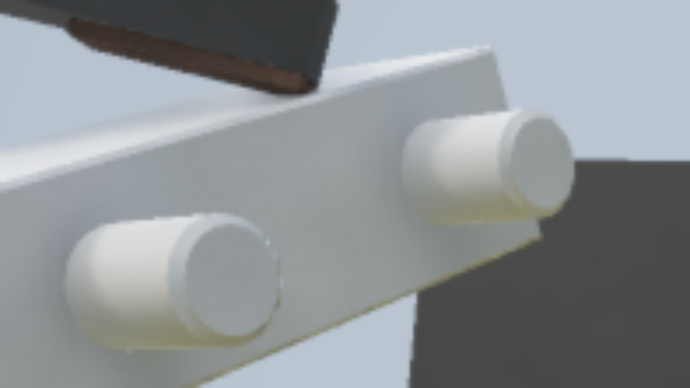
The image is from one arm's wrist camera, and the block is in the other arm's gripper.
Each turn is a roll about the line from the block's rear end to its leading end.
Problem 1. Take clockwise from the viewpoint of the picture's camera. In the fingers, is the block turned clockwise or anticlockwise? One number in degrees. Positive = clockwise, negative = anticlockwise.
-30
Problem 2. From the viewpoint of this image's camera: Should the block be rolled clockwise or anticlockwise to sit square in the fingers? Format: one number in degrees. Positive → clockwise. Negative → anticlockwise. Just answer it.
30
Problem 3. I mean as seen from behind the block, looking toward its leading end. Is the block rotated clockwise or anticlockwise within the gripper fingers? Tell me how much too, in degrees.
30° clockwise
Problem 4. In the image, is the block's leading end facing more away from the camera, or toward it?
toward
